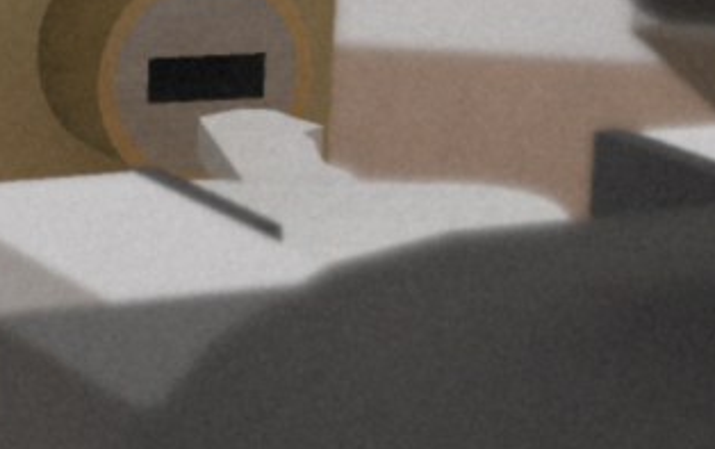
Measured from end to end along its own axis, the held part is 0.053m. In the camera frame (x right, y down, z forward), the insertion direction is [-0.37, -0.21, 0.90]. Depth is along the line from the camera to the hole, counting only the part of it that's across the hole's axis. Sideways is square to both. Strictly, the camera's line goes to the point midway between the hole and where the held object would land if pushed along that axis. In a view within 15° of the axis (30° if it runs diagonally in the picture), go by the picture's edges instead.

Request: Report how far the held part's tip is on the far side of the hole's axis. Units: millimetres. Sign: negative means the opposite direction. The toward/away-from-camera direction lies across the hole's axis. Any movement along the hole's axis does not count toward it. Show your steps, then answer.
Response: Tip at (254, 128), hole at (206, 78)
Gap along the axis ≈ 15.5 mm
Pushed straight in, it lands at (166, 84)
Its miss has a component of 33.3 px nearer to the camera
Scale that way ≈ 12.1 px/mm
Offset = 33.3 / 12.1 = 2.8 mm
=> -2.8
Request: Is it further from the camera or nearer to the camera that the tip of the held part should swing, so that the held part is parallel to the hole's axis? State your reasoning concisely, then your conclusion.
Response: Tip at (254, 128)
30 mm back along its center line: (330, 226)
If it were straight, that would be at (458, 230)
The difference has a component of 107.3 px nearer to the camera
At about 14.07 px/mm, that's 107.3 / 14.07 = 7.6 mm
Its back end leans asin(7.6 / 30) = 15° that way, so its tip points further from the camera
=> Nearer
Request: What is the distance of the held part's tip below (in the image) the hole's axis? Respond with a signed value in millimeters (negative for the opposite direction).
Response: 1.8
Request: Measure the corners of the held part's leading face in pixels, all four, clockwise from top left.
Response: (236, 109), (273, 110), (272, 148), (235, 147)
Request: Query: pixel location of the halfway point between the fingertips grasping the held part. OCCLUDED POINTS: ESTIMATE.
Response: (371, 272)
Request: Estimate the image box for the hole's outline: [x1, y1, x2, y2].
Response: [146, 52, 265, 104]
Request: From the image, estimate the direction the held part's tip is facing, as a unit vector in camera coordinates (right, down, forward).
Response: [-0.11, -0.19, 0.98]
